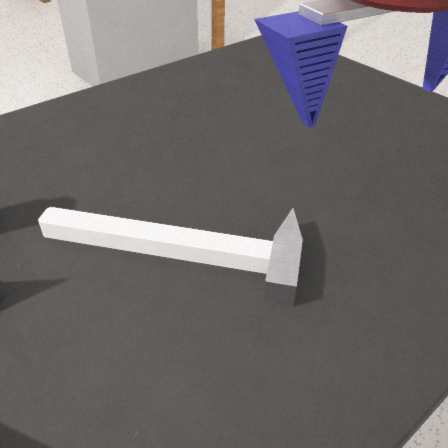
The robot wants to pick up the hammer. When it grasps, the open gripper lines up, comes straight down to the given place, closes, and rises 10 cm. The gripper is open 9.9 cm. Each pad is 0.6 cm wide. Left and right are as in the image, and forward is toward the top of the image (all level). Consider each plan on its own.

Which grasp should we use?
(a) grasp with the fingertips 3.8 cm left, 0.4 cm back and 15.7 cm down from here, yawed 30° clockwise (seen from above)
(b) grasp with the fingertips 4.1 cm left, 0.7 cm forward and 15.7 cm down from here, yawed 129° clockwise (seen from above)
(a)
